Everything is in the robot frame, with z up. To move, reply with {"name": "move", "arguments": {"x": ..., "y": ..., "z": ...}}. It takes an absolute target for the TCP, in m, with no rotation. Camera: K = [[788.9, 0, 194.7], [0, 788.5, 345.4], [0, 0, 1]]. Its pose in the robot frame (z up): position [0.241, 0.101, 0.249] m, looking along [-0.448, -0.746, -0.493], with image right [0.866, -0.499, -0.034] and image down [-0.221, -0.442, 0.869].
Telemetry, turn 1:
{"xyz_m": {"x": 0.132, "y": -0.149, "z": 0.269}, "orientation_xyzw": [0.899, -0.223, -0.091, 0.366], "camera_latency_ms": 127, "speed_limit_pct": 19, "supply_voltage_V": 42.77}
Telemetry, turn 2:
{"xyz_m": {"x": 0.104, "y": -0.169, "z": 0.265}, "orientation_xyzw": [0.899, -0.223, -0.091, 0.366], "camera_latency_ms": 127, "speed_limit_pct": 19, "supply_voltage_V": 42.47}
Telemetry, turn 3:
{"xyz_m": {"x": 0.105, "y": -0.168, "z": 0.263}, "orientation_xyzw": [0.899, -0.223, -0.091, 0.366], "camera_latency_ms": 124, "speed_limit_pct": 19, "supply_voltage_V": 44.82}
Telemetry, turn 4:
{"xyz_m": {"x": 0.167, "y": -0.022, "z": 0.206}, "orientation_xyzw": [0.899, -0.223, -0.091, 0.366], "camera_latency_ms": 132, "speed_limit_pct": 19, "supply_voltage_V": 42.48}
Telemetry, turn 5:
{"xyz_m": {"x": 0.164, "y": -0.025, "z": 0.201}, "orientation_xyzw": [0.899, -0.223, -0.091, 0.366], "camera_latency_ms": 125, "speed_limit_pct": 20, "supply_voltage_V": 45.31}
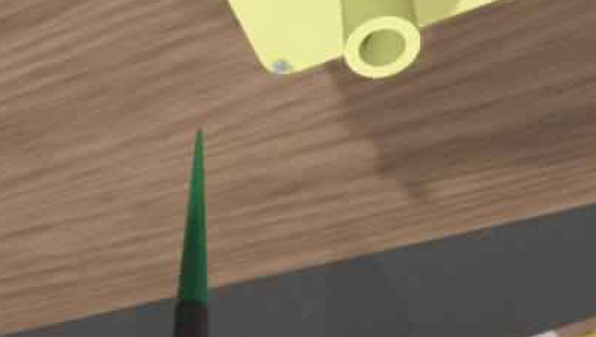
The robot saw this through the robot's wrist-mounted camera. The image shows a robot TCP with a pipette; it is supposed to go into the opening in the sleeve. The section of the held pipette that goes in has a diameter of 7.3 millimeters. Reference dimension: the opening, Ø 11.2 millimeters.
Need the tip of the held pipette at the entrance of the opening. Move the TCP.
{"name": "move", "arguments": {"x": 0.210, "y": -0.033, "z": 0.188}}
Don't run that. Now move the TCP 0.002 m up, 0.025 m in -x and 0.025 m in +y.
{"name": "move", "arguments": {"x": 0.139, "y": 0.000, "z": 0.203}}
